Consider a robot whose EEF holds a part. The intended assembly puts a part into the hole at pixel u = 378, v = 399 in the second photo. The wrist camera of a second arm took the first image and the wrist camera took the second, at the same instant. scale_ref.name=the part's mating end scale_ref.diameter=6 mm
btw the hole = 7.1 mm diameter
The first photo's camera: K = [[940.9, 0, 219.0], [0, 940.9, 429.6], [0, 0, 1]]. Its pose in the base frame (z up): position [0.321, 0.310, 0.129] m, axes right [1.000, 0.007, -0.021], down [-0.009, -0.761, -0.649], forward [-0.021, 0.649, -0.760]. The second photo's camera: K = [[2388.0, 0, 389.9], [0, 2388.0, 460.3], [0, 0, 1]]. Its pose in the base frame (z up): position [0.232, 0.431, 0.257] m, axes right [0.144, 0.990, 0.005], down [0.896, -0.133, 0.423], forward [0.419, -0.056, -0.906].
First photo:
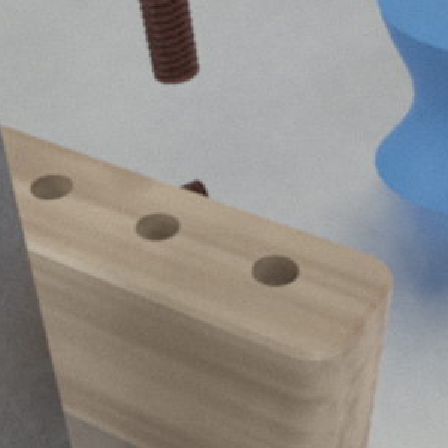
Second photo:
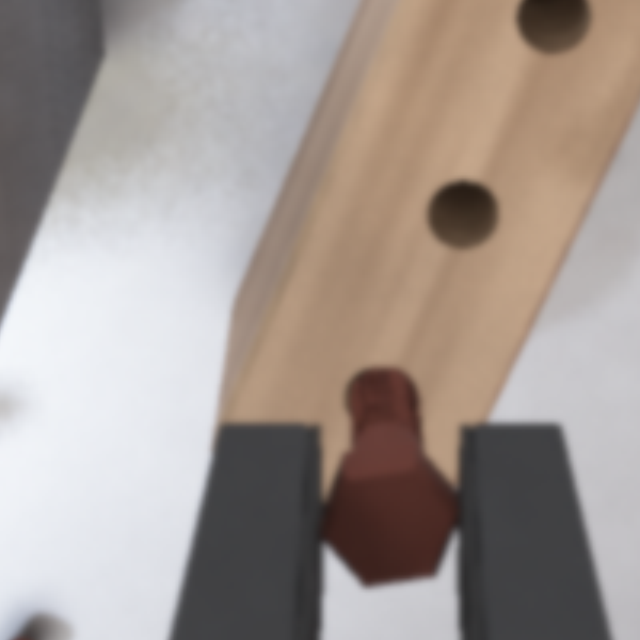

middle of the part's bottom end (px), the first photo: x=176, y=73
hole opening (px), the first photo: x=275, y=270
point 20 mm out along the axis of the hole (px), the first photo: x=279, y=152
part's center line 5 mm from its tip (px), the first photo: x=169, y=34
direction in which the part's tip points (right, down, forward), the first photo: [0.13, 0.66, 0.74]
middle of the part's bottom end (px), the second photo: x=385, y=397
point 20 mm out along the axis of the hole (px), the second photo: x=379, y=485
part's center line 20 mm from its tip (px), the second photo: x=388, y=471
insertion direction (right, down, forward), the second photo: [-0.01, -0.42, 0.91]
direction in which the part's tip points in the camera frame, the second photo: [-0.01, -0.31, 0.95]
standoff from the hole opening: 30.0 mm
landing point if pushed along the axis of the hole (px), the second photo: x=384, y=274
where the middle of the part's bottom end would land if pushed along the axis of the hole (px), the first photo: x=187, y=261
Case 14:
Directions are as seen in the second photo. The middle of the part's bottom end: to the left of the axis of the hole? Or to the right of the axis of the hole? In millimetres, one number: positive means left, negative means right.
-0.6
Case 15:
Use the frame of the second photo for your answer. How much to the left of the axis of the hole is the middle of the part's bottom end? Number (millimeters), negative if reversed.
-0.6
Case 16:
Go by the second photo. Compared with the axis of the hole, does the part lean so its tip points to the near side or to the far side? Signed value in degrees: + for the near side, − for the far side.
-7
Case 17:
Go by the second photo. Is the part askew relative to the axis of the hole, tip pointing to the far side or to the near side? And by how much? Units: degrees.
7° to the far side
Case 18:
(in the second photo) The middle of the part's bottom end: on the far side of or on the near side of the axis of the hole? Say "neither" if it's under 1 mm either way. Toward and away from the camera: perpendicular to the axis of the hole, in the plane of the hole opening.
near side
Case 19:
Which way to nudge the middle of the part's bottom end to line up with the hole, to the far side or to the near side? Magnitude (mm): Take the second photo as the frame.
13.2 mm to the far side
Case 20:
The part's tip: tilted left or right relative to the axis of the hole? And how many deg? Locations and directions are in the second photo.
1° left
